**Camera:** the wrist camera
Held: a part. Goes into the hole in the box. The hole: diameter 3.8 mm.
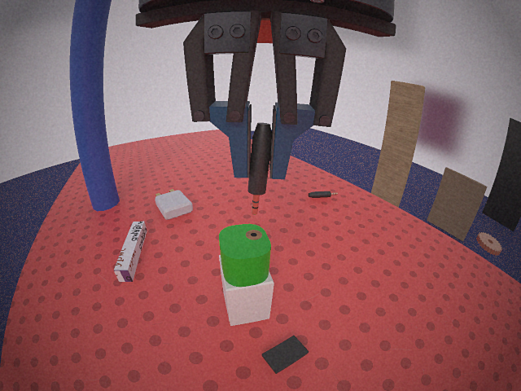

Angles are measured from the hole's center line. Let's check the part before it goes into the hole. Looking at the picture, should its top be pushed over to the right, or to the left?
Left
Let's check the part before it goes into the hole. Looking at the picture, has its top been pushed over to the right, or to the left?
Right
